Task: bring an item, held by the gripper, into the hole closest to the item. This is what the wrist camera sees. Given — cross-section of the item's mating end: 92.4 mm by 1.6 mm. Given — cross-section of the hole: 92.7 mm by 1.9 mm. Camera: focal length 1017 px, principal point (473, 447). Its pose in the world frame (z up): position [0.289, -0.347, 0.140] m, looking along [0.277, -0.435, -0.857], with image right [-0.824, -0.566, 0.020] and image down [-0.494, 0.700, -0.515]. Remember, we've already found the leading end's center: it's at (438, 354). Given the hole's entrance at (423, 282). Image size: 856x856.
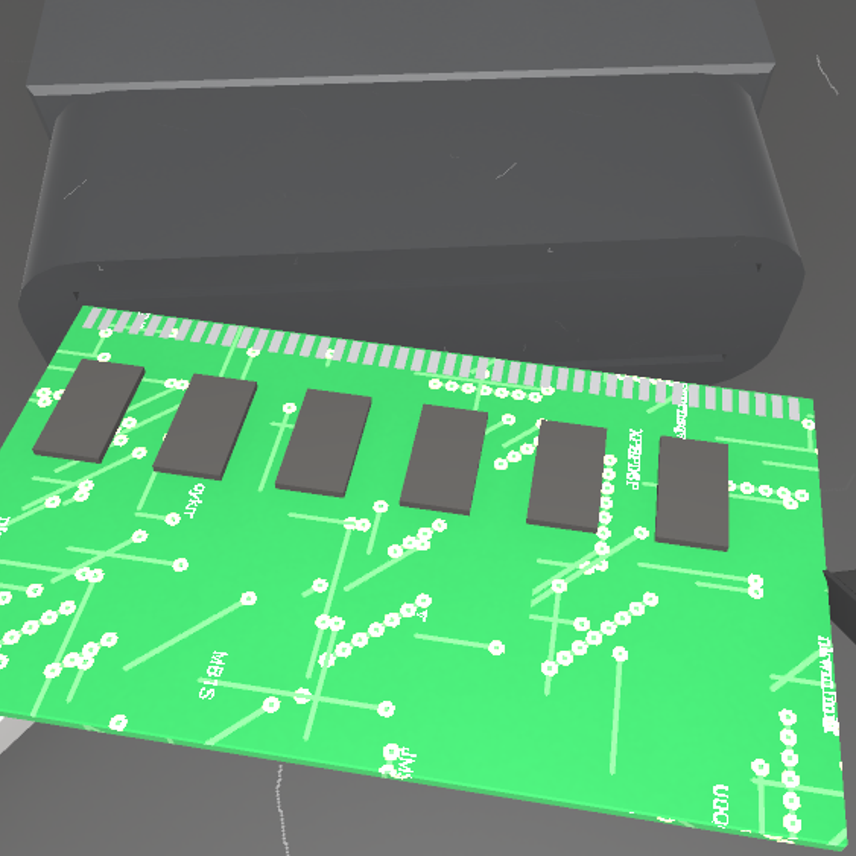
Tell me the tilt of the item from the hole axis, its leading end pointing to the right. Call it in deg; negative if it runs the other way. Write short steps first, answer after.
Leading end at (438, 354)
50 mm back along its center line: (347, 728)
If it were straight, that would be at (465, 757)
The difference has a component of 112.8 px to the left
At about 10.27 px/mm, that's 112.8 / 10.27 = 11.0 mm
Its rear end leans asin(11.0 / 50) = 13° that way, so its leading end points to the right
Answer: 13
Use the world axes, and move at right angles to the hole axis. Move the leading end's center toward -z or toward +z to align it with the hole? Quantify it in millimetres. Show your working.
Move to the right ≈ -1.3 mm, along [-0.78, -0.62, 0.02]
Move further from the camera ≈ 3.0 mm, along [-0.02, -0.02, -1.00]
z: -1.3 × 0.02 + 3.0 × -1.0 = -3.0 mm
Answer: 3.0 mm -z
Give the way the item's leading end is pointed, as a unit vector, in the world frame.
[0.43, -0.89, -0.14]
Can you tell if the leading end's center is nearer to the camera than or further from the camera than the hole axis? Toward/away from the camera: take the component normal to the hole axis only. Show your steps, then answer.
Leading end at (438, 354), hole at (423, 282)
Gap along the axis ≈ 14.4 mm
Pushed straight in, it lands at (432, 267)
Its miss has a component of 14.8 px nearer to the camera
Scale that way ≈ 4.93 px/mm
Offset = 14.8 / 4.93 = 3.0 mm
Answer: nearer
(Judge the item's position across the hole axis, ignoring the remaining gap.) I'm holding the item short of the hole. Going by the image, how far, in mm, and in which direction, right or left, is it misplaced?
1.3 mm, right
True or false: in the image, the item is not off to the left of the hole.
True
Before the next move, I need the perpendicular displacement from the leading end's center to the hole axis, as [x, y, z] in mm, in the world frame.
[1.0, 0.8, -3.0]
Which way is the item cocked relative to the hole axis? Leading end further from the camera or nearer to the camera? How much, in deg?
8° further
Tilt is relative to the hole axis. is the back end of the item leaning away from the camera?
no
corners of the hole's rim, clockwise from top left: (88, 291), (747, 264), (744, 273), (92, 300)
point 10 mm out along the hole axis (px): (427, 341)
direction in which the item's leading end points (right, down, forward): [0.15, -0.77, 0.62]
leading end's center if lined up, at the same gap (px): (429, 368)
